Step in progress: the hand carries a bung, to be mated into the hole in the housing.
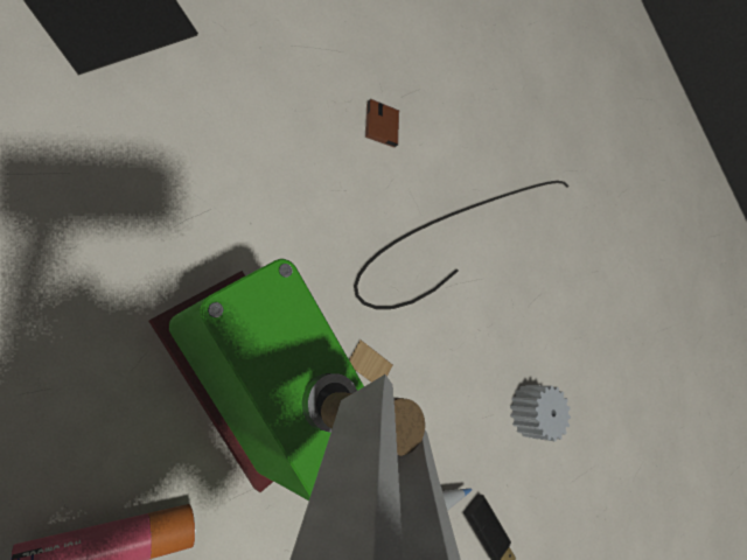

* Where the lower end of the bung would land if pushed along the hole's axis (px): (327, 409)
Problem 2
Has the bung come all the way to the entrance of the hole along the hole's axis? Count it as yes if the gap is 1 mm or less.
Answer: No
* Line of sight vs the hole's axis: 27.4°
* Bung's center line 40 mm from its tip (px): (397, 425)
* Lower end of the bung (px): (337, 410)
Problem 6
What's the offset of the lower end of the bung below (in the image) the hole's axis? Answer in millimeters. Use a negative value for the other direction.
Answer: 3
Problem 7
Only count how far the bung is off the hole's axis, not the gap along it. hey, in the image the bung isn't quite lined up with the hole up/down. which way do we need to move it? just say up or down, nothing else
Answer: up
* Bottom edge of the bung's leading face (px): (334, 428)
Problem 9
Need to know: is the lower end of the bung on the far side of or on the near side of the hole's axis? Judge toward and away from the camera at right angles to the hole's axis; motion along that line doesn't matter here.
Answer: Near side
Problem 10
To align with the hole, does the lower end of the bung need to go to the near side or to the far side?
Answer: Far side
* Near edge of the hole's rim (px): (316, 400)
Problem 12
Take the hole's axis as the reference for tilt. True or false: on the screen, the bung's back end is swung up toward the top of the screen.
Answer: False
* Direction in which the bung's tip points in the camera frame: [-0.51, 0.13, 0.85]
